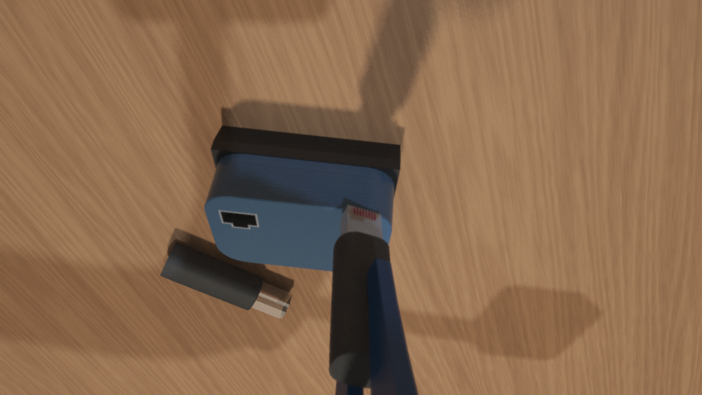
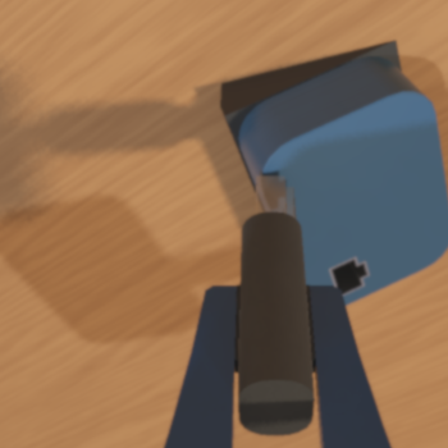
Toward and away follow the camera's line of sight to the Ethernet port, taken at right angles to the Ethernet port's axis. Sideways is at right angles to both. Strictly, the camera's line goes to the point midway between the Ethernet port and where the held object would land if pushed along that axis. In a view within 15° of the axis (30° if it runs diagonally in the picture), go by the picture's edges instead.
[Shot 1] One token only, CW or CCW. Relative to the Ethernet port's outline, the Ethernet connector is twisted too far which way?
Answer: CW
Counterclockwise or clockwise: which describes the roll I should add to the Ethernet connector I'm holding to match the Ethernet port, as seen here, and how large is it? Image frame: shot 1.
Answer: Counterclockwise, 17°.
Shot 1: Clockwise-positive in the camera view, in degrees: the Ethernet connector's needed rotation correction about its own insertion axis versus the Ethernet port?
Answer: -17°
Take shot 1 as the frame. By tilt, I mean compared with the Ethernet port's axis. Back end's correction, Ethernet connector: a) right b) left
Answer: b
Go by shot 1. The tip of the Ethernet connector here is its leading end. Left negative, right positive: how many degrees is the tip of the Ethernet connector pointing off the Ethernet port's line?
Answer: -2°
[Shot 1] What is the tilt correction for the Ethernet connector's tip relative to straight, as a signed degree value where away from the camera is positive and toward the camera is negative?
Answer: -18°
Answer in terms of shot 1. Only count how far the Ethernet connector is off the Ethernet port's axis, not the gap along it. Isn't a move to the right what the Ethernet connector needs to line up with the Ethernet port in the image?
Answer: No
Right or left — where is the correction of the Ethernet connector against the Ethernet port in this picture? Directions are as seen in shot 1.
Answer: Left
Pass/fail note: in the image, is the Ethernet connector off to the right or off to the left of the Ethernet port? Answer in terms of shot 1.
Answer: Off to the right
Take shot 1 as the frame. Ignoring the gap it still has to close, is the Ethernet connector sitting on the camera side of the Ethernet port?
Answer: Yes
